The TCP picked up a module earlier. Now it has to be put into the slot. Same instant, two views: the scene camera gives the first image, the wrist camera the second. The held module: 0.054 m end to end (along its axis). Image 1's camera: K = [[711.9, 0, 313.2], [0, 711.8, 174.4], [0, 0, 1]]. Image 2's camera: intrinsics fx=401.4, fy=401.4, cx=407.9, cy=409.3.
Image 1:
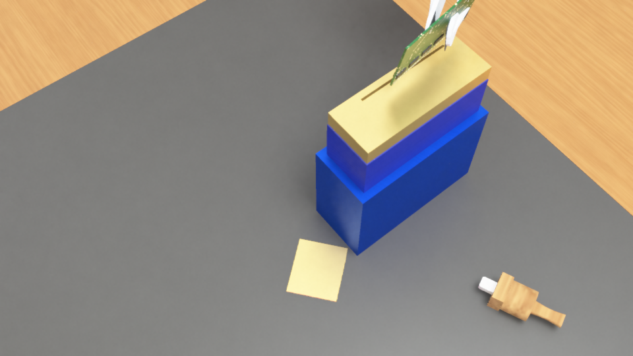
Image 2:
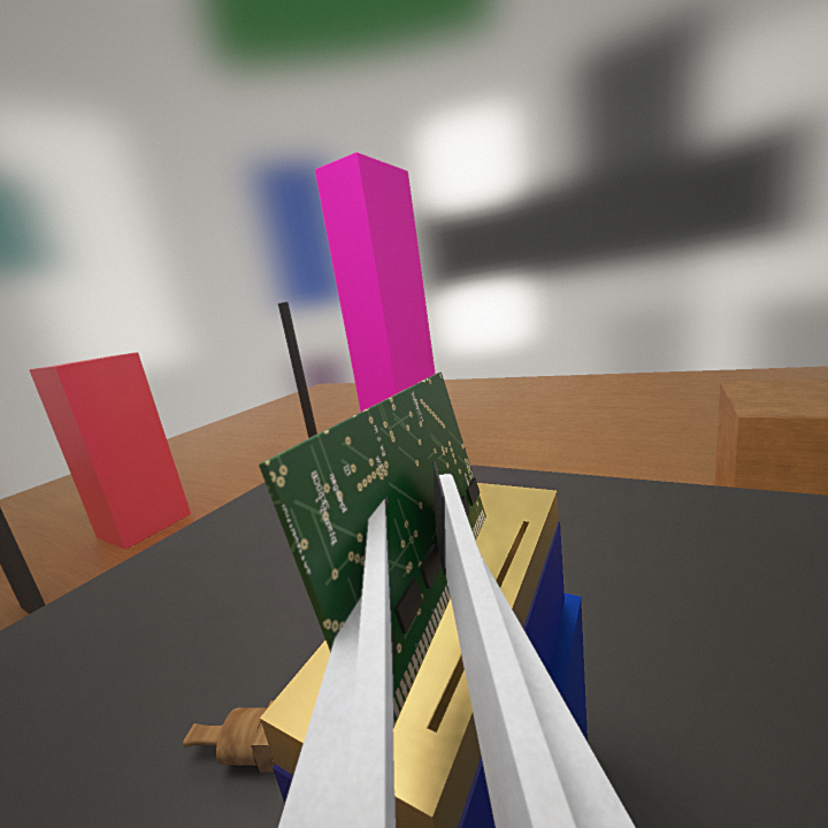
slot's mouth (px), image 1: [403, 71]
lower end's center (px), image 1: [427, 51]
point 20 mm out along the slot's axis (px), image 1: [406, 54]
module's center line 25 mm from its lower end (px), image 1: [436, 34]
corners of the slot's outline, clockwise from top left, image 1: [362, 98], [441, 45], [443, 46], [364, 99]
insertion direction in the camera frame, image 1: [0.01, 0.50, 0.86]
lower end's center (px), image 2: [449, 595]
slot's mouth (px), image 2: [492, 595]
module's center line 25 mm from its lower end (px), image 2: [420, 508]
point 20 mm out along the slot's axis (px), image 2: [486, 537]
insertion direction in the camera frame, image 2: [0.15, 0.95, 0.26]
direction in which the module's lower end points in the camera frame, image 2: [0.31, 0.94, 0.13]
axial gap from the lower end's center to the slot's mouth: 13.7 mm
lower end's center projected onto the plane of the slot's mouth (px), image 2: [455, 638]
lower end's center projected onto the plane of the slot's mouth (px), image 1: [425, 63]
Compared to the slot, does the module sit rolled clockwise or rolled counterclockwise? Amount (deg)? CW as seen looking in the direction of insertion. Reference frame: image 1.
counterclockwise, 7.1°
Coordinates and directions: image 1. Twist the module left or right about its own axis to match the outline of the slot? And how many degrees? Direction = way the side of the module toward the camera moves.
left, 7.1°
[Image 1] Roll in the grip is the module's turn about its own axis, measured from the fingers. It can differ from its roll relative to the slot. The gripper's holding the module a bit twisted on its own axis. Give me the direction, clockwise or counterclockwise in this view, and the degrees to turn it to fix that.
Counterclockwise, 26.5°
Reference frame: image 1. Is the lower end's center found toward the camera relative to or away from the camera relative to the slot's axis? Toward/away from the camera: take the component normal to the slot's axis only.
away
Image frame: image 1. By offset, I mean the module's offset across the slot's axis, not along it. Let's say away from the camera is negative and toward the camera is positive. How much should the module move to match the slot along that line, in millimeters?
+11.5 mm
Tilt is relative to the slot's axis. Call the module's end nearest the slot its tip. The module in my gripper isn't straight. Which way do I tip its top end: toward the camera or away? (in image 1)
Away from the camera.
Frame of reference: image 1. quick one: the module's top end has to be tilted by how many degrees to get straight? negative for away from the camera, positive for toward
-8.8°
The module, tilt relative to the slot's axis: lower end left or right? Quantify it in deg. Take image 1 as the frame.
left, 7.9°
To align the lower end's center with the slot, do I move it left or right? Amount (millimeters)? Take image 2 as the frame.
right, 11.9 mm
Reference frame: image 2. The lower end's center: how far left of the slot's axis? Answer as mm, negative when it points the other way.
+11.9
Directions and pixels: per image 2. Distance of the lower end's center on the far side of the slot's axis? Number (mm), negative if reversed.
-14.8
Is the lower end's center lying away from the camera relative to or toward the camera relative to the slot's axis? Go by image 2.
toward
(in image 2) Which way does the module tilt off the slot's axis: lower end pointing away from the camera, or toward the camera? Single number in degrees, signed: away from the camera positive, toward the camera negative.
-6.7
